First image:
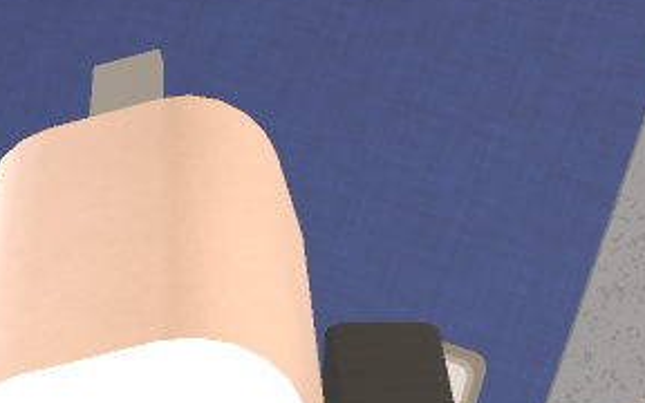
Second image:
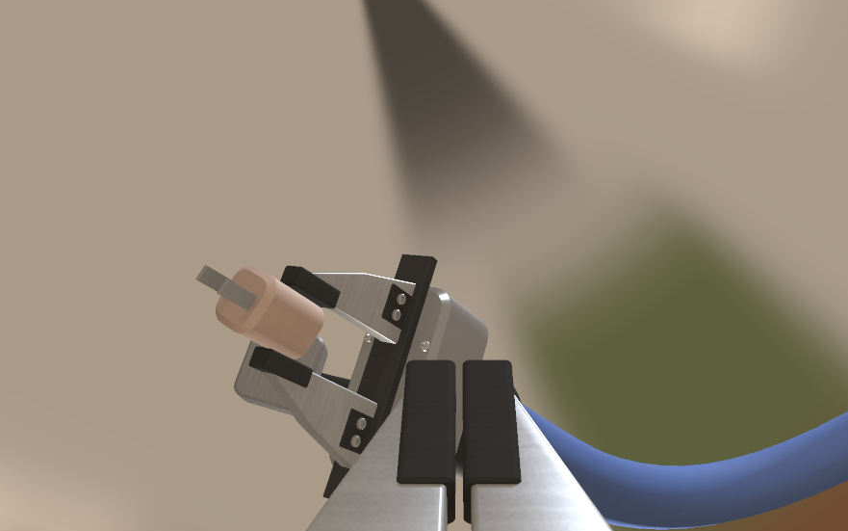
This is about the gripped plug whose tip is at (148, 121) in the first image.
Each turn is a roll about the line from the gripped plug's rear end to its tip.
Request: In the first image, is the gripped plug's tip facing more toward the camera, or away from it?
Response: away
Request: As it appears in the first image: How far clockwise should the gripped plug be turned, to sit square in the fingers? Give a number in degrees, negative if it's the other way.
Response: 17
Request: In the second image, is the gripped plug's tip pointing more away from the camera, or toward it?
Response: toward
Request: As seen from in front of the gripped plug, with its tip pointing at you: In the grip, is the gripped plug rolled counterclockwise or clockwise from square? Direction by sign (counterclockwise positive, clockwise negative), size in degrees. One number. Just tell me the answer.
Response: -17
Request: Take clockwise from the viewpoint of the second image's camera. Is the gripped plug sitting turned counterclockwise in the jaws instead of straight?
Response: no
